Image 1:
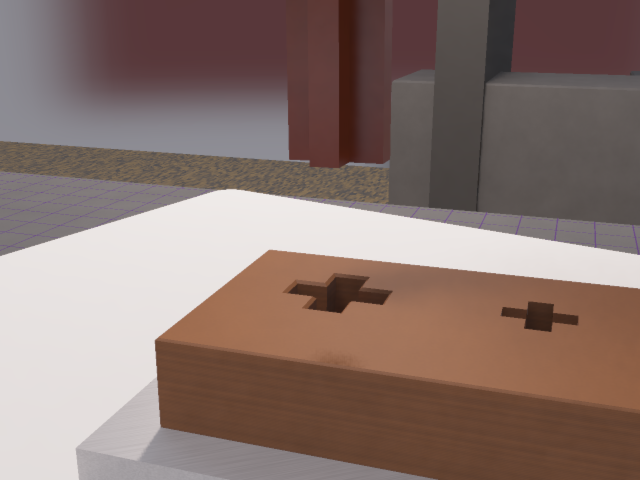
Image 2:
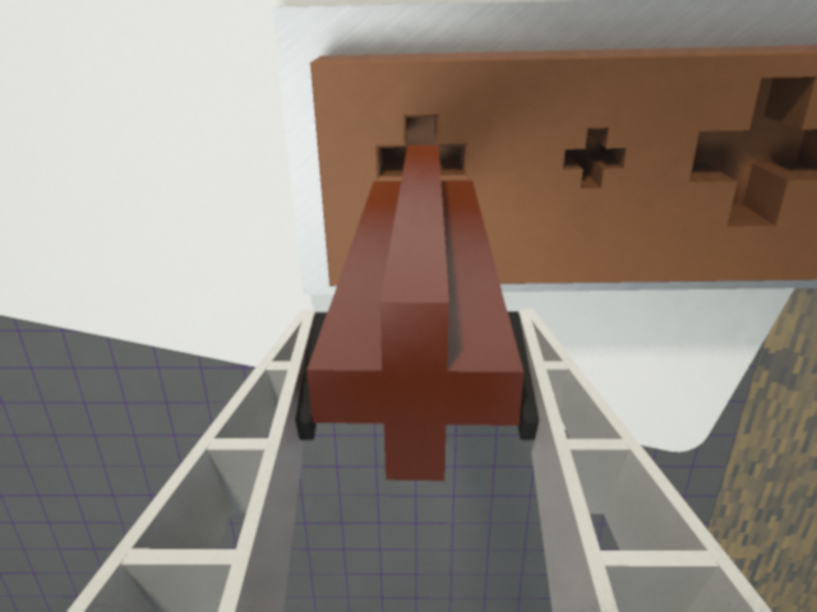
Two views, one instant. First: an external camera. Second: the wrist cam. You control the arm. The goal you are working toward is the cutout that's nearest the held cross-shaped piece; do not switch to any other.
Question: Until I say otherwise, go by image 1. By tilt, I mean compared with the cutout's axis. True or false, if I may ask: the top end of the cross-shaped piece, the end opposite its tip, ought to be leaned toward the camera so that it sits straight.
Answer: True
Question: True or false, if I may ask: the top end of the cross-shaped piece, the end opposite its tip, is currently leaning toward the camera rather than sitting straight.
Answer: False
